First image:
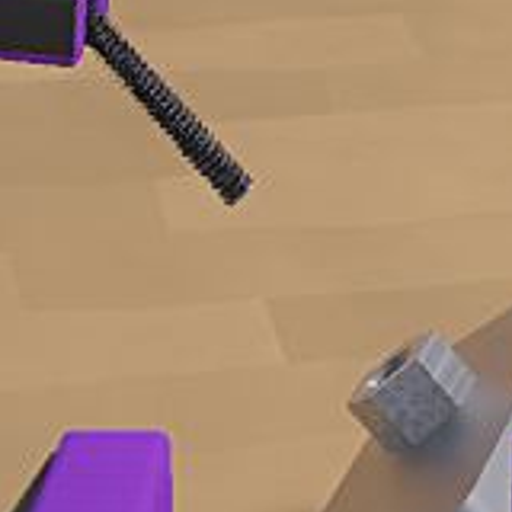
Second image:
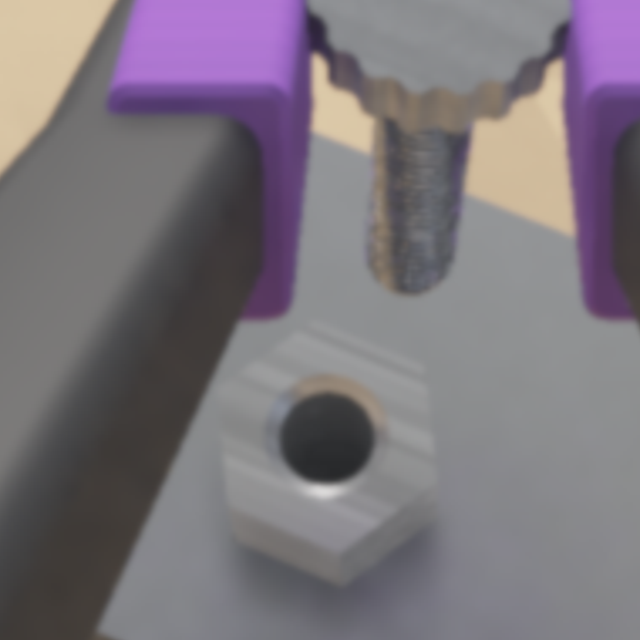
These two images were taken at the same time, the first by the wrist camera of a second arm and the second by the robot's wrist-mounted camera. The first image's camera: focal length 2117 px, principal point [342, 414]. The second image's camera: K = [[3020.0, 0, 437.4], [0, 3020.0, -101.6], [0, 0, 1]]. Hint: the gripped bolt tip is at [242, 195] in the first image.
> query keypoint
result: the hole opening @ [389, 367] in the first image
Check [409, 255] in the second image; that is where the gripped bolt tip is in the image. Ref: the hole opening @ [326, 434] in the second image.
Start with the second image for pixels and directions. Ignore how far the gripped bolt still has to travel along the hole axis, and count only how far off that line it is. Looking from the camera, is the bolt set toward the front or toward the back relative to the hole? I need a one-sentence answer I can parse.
It is set toward the back.
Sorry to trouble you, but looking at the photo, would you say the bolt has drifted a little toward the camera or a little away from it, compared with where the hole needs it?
away
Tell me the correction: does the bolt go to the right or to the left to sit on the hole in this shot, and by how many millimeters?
To the left, 6.7 millimeters
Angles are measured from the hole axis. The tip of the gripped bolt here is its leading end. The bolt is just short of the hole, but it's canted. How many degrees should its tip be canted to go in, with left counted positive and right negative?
-3°
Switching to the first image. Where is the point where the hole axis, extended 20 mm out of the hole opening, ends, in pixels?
[305, 271]
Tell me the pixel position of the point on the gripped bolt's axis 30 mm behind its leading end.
[106, 41]
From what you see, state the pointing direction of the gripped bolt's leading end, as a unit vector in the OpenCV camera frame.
[0.65, 0.72, 0.24]
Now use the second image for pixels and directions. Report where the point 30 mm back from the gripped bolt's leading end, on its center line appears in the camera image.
[428, 77]
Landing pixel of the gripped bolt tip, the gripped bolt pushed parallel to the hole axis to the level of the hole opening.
[413, 413]
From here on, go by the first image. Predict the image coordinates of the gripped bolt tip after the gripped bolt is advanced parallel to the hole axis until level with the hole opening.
[397, 372]
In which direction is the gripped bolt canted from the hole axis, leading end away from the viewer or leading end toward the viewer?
away
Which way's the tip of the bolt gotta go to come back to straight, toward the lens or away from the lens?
Toward
